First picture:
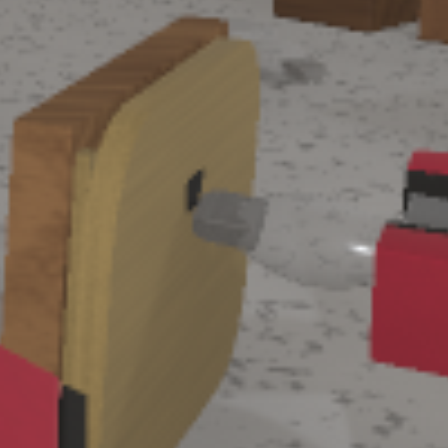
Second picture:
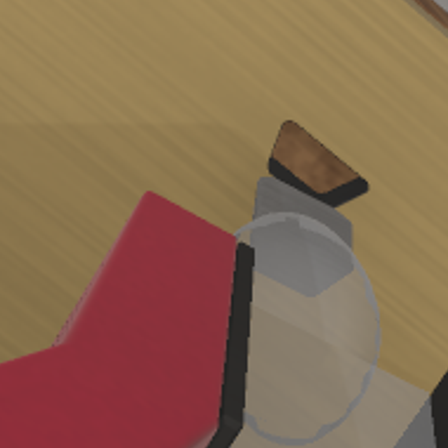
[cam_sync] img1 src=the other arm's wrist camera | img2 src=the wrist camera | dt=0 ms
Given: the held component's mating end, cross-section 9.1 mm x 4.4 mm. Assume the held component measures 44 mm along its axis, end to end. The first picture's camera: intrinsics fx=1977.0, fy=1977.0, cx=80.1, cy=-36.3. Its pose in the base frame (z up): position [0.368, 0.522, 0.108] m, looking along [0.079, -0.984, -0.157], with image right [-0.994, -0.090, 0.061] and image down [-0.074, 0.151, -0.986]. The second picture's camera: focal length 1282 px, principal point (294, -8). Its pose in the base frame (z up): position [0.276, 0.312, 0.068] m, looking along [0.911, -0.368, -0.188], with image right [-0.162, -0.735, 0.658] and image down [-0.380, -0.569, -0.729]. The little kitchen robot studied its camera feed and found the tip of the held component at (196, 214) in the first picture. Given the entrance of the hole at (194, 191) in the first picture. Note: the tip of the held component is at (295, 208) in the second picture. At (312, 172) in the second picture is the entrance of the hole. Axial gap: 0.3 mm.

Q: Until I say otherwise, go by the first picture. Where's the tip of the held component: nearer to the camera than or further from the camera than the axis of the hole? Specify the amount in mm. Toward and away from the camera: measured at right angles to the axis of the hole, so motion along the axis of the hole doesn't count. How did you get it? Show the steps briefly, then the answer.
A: The first picture: leading end at (196, 214), hole at (194, 191)
The second picture: leading end at (295, 208), hole at (312, 172)
Let g be the gap along the axis, d the offset away from the first picture's camera, and s the offset downward in the first picture
s ≈ 3.0 mm
In the first picture it looks 0.8 mm out along the axis: 0.98 g + 0.22 d = 0.8
In the second picture it looks 3.1 mm out along the axis: 0.38 g + 0.79 d + 0.47 s = 3.1
Solving: g = 0.4 mm, d = 2.0 mm
Answer: Further, 2.0 mm

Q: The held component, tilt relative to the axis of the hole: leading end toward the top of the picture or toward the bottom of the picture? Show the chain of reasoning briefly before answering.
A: Leading end at (196, 214)
20 mm back along its center line: (341, 245)
If it were straight, that would be at (342, 235)
The difference has a component of 9.9 px toward the bottom of the picture
At about 7.55 px/mm, that's 9.9 / 7.55 = 1.3 mm
Its back end leans asin(1.3 / 20) = 4° that way, so its leading end points toward the top of the picture
Answer: Up

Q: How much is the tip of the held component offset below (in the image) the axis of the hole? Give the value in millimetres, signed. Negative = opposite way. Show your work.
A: Leading end at (196, 214), hole at (194, 191)
Gap along the axis ≈ 0.3 mm
Pushed straight in, it lands at (194, 214)
Its miss has a component of 22.1 px toward the bottom of the picture
Scale that way ≈ 7.41 px/mm
Offset = 22.1 / 7.41 = 3.0 mm
Answer: 3.0

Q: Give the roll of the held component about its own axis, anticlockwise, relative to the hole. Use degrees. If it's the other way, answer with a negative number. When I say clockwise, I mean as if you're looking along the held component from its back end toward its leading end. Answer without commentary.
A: 12

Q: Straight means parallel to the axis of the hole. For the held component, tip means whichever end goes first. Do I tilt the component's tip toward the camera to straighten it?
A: No.

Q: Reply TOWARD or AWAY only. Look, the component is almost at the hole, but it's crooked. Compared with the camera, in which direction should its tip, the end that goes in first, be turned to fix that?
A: AWAY
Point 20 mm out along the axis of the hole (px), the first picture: (340, 212)
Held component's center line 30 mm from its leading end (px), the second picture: (284, 435)
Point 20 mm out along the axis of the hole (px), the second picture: (315, 279)
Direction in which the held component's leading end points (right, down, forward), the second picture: [0.02, -0.33, 0.94]
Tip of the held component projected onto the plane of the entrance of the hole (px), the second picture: (295, 207)
